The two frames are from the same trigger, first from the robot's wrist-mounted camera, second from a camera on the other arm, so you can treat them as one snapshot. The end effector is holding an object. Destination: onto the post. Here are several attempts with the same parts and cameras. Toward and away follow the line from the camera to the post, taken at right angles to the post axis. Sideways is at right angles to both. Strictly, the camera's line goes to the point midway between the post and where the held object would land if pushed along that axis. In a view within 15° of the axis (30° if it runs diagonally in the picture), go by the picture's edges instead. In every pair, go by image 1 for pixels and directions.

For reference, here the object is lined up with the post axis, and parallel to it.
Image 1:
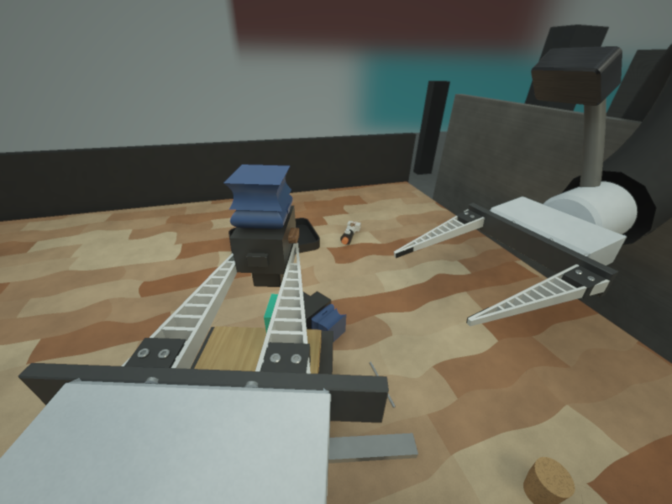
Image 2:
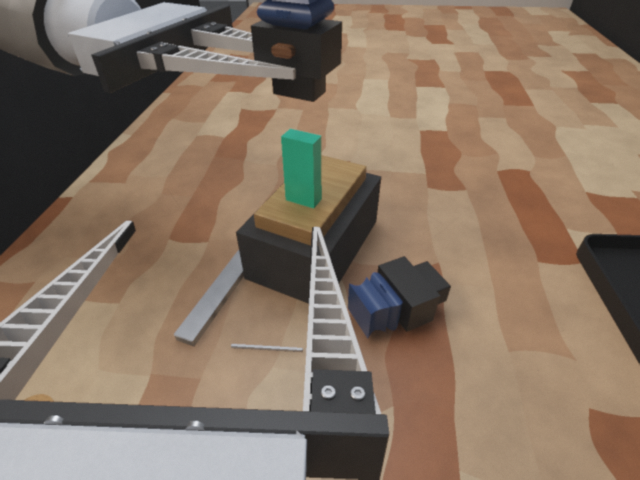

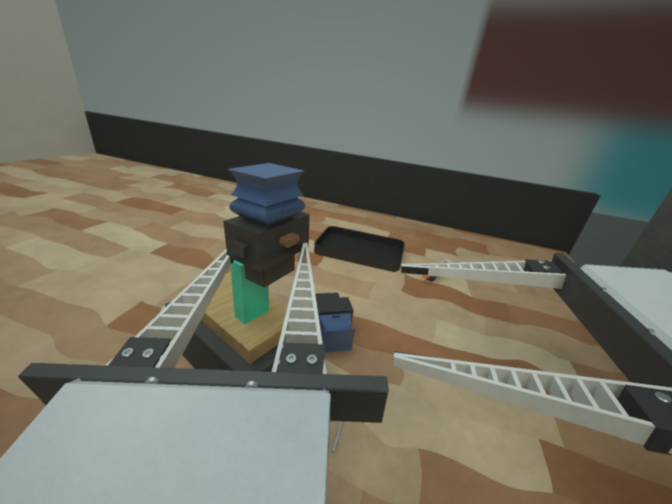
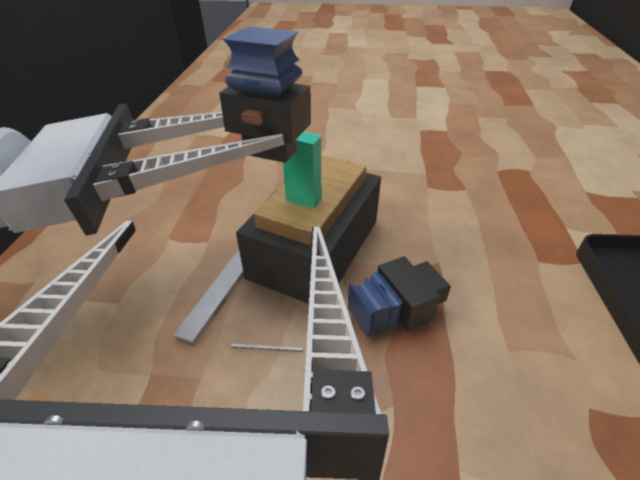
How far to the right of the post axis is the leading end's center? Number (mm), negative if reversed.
14

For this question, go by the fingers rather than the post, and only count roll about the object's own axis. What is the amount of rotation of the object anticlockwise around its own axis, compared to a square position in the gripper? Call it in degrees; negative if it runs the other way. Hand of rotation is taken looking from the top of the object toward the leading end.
-32

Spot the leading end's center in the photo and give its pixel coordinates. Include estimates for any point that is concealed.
[270, 273]

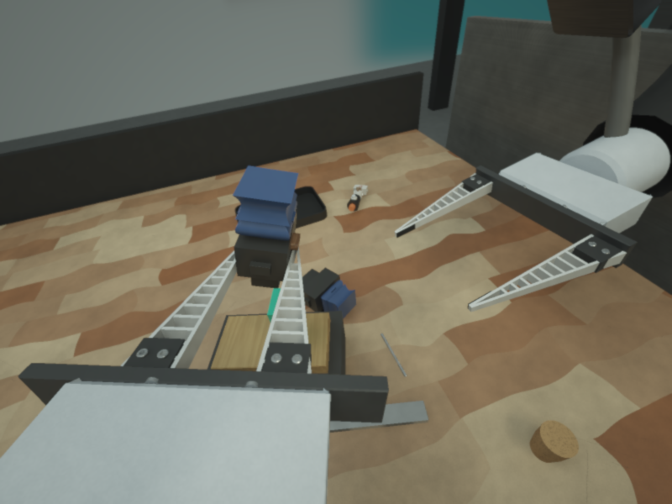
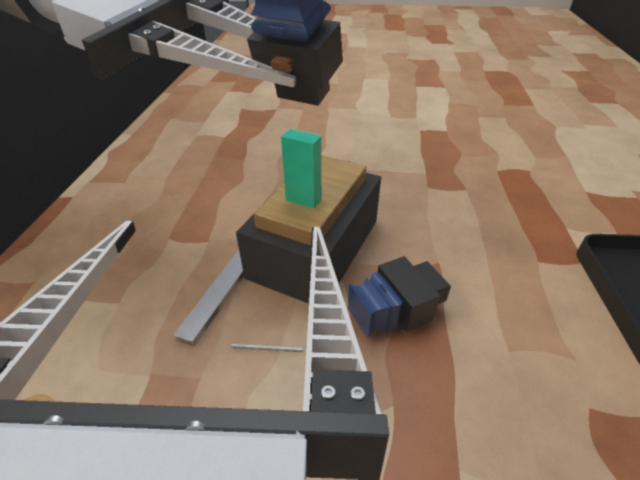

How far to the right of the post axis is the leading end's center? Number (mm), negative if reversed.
1

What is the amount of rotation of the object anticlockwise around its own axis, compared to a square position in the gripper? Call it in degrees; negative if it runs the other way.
1

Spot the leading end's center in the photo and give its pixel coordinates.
[269, 270]

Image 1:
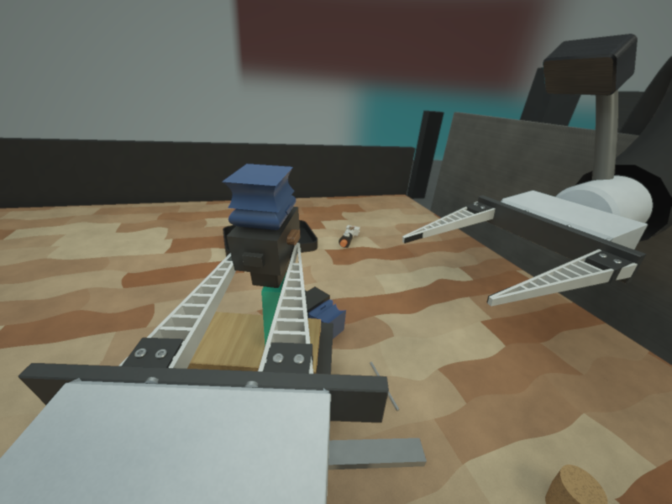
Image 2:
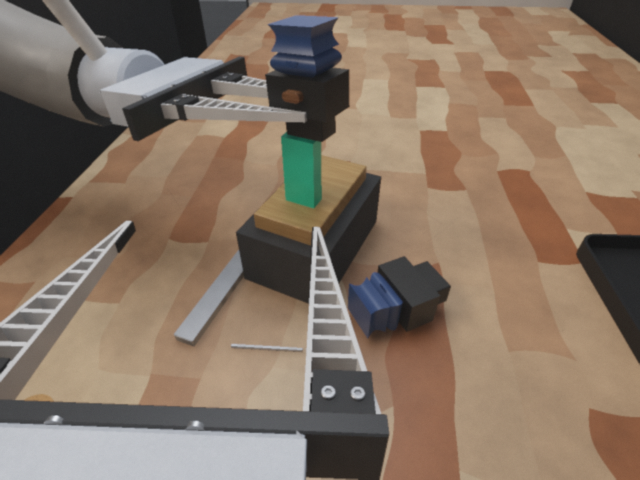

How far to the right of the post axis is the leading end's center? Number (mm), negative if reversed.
-2

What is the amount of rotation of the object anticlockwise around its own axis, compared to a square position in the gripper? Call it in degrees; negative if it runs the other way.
-7

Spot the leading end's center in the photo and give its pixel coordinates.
[272, 273]

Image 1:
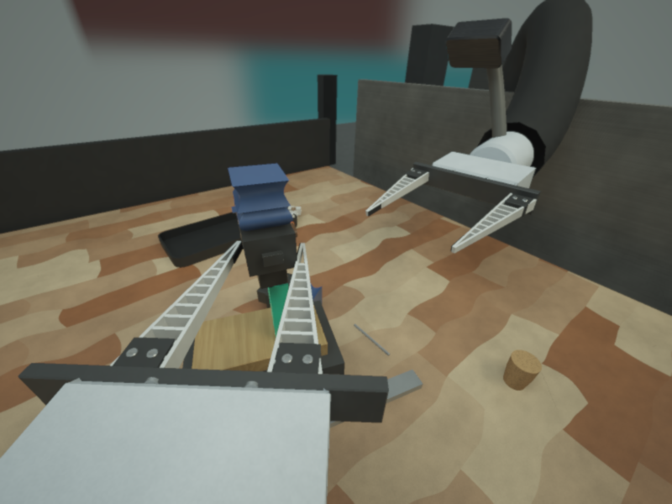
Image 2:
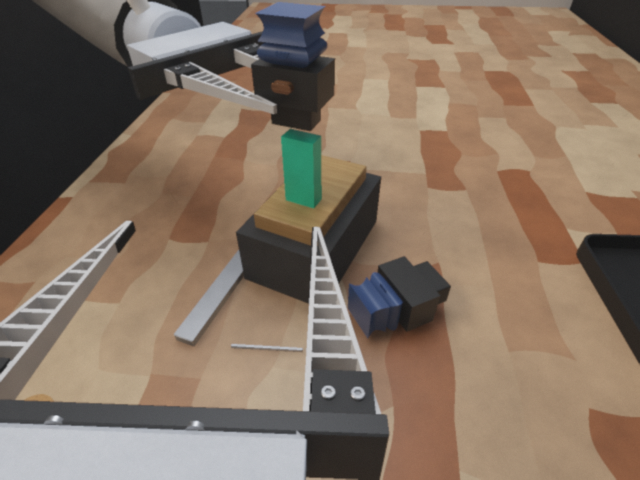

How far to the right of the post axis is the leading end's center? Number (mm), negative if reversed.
-4

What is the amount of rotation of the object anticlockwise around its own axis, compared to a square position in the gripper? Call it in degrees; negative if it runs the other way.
23

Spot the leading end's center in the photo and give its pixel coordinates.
[270, 273]
